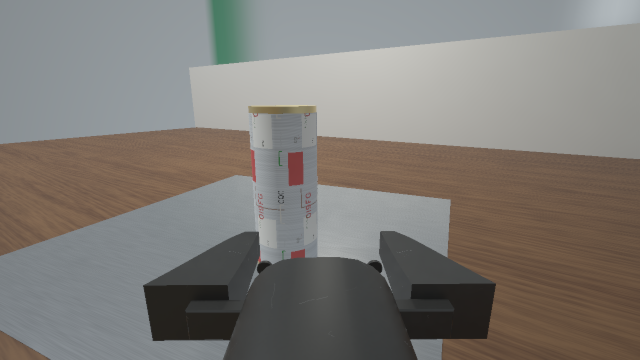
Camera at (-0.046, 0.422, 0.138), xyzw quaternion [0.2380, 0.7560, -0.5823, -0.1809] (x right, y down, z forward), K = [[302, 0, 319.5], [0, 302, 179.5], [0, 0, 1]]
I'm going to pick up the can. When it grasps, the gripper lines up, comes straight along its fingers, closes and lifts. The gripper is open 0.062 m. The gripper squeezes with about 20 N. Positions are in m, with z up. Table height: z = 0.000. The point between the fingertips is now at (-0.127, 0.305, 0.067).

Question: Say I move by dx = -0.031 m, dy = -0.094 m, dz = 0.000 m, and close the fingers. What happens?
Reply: It's held firmly, and lifts cleanly.
